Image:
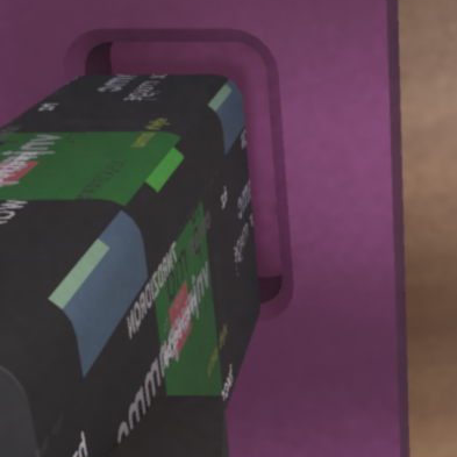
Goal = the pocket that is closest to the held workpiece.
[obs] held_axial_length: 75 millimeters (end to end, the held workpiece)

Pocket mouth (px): (183, 184)
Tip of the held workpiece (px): (166, 208)
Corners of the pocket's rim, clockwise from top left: (74, 44), (261, 44), (281, 310), (113, 310)
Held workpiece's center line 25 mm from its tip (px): (112, 285)
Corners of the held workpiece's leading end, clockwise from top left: (59, 75), (240, 73), (262, 327), (99, 330)
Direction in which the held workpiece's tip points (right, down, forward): [-0.04, -0.38, 0.93]
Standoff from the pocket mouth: 0.9 mm

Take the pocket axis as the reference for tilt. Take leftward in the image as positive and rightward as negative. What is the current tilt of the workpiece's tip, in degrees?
2°

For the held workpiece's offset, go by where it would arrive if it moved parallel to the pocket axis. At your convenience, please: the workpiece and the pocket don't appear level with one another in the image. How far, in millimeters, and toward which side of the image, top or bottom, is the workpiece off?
Toward the bottom, 3.2 mm

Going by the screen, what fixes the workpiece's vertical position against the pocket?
Bring it higher

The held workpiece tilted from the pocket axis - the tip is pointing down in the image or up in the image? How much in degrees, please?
1° up

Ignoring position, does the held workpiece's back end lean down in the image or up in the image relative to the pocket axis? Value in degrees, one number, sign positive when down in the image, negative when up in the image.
1
